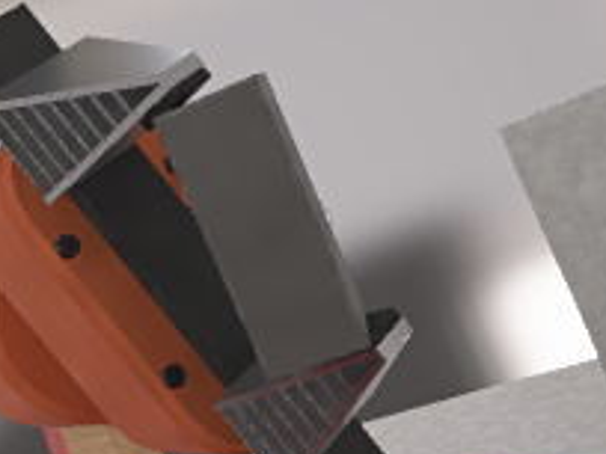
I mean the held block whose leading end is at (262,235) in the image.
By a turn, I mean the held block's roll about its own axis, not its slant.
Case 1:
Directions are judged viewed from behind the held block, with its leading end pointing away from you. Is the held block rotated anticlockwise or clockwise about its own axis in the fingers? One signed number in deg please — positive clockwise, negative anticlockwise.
-15.0
